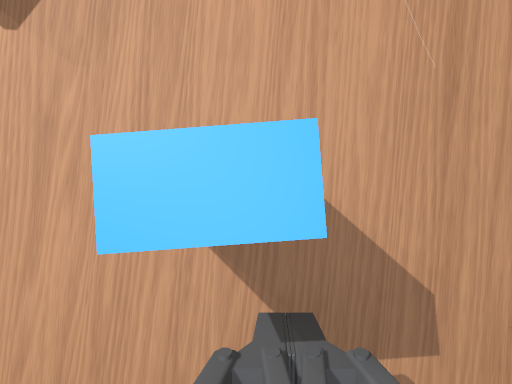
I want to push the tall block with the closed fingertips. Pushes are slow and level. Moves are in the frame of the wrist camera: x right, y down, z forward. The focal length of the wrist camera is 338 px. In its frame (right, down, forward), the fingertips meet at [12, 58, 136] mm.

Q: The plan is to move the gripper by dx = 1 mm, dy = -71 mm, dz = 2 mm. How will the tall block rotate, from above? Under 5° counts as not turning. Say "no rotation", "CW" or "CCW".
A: CCW

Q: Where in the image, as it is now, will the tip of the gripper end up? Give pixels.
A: [288, 160]

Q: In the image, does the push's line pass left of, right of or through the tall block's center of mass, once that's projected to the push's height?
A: Right of it

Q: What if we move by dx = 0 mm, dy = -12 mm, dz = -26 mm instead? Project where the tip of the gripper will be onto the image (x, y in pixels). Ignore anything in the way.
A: [292, 331]
